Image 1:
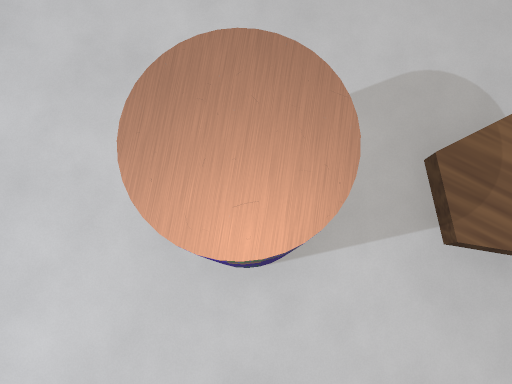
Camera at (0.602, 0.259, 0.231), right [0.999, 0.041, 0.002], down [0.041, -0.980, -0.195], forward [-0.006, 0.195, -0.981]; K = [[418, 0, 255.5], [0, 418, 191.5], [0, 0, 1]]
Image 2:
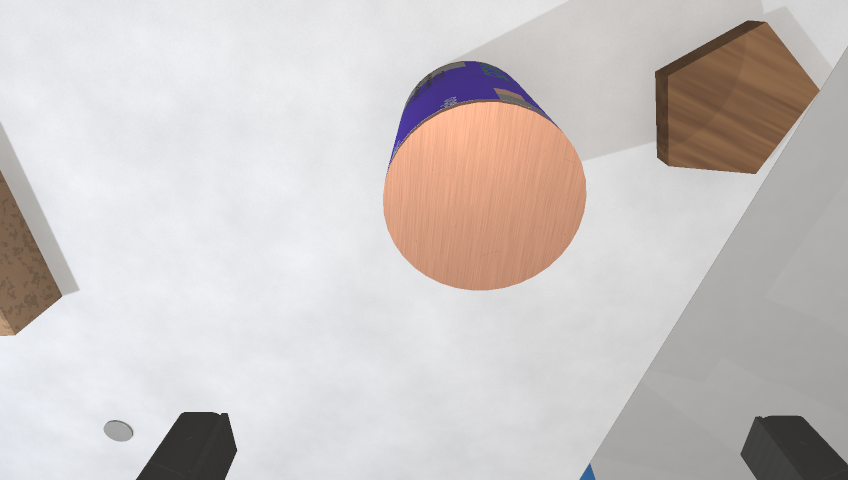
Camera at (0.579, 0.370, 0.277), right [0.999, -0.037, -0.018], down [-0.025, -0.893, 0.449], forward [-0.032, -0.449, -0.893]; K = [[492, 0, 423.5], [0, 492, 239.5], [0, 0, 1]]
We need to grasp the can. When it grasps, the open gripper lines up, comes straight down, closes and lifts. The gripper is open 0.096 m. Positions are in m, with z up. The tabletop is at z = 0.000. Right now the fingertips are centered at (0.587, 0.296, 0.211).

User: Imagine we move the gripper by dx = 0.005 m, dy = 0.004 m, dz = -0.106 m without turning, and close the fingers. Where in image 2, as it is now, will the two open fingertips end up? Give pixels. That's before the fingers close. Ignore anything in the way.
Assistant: (344, 199) and (600, 198)

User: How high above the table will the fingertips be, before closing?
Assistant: 0.104 m

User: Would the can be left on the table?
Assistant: No
